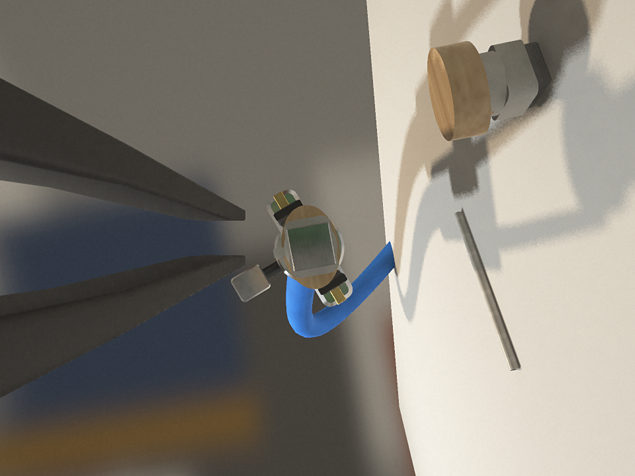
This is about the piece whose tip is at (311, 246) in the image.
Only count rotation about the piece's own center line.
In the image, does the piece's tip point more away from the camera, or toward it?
Toward

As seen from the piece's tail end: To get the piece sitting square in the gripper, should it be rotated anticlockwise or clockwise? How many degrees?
21° clockwise

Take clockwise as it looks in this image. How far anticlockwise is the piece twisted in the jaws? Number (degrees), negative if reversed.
-21
